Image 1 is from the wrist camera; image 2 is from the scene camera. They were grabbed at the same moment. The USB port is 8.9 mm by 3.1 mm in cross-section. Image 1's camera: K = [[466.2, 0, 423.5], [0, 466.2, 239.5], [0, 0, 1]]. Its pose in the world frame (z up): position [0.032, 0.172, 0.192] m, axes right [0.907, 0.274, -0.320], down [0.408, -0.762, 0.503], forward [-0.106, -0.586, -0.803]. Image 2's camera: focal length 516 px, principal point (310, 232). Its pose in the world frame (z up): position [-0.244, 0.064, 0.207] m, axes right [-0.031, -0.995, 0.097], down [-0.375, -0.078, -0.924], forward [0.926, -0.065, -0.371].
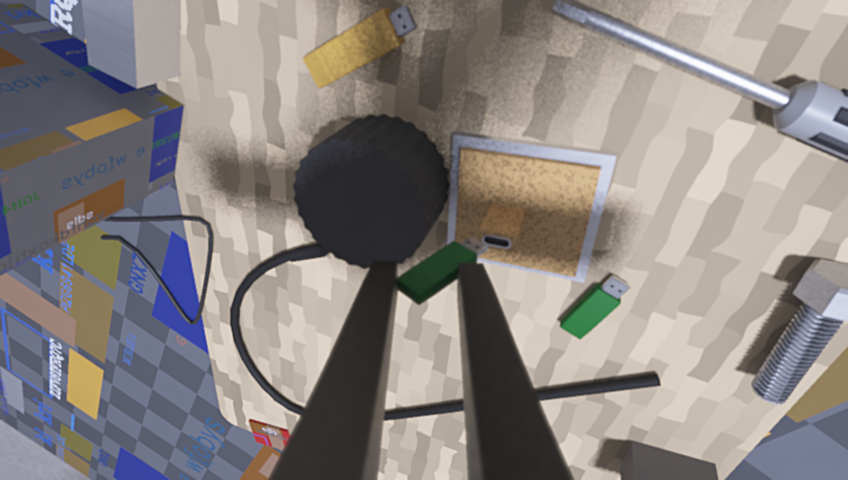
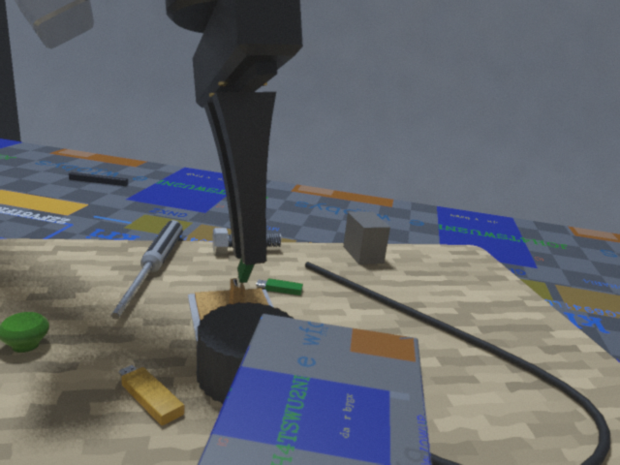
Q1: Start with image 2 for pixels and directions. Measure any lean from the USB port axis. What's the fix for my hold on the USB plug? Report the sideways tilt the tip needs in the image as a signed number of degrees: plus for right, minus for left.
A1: 11°
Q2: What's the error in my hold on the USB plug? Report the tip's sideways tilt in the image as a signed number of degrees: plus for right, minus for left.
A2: -11°
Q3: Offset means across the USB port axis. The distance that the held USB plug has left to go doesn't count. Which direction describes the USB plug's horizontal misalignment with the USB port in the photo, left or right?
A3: Right
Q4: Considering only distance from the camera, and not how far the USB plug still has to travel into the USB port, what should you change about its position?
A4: Move it farther from the camera
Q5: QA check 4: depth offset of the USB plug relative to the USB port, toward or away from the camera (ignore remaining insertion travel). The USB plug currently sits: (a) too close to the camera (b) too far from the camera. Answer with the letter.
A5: a
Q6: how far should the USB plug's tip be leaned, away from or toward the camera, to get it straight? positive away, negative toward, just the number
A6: -26°
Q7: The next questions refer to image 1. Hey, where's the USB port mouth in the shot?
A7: (496, 241)
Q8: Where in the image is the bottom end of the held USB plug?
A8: (479, 243)
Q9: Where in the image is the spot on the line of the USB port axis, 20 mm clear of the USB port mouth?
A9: (483, 274)
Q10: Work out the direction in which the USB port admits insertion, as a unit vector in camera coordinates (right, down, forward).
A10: [0.32, -0.50, 0.80]
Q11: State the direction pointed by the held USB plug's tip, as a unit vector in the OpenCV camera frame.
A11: [0.72, -0.44, 0.53]
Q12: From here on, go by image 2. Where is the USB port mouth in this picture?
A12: (237, 282)
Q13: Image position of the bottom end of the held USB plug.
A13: (239, 282)
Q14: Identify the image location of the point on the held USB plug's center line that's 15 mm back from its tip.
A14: (245, 267)
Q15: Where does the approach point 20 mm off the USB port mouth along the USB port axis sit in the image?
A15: (239, 252)
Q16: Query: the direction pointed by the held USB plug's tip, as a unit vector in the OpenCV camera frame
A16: [-0.32, 0.64, 0.70]
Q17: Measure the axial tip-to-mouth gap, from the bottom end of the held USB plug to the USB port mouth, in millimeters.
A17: 2.9 mm
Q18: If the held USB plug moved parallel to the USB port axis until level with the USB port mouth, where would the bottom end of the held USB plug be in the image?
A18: (239, 286)
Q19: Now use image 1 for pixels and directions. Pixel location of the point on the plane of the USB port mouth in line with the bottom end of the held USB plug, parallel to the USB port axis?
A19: (481, 238)
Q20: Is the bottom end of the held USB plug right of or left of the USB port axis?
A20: left
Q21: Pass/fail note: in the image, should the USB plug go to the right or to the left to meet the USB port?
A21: To the right
